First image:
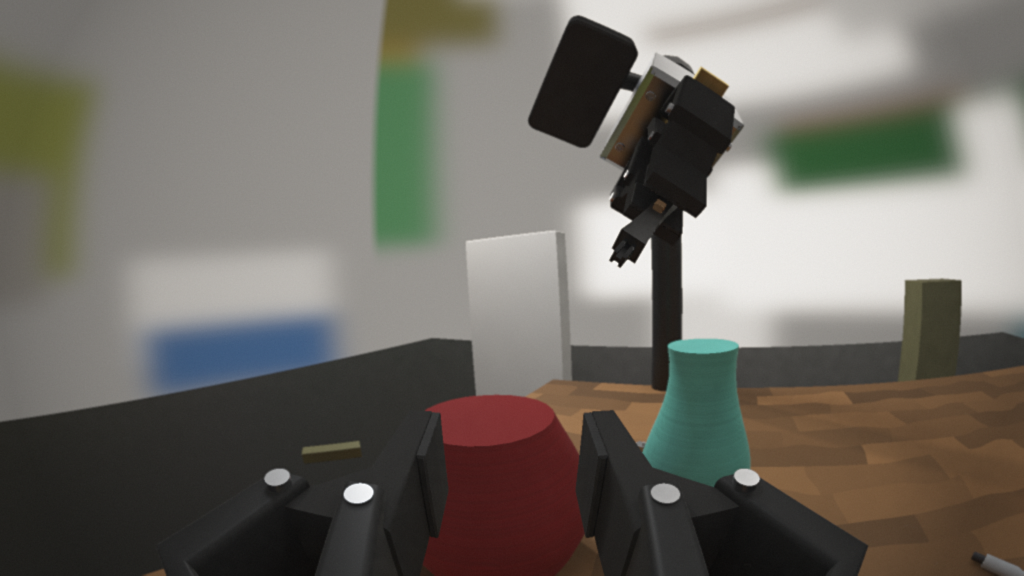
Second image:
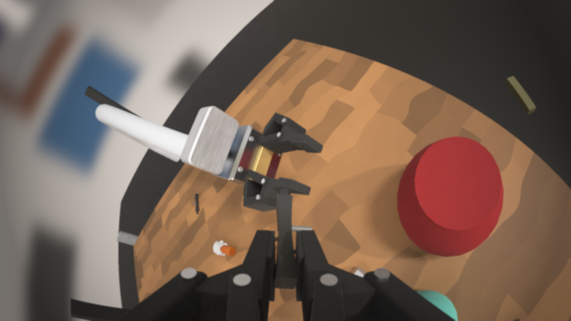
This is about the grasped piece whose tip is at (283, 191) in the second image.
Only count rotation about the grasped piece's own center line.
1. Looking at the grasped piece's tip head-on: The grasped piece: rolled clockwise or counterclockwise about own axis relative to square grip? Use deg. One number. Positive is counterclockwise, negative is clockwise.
8
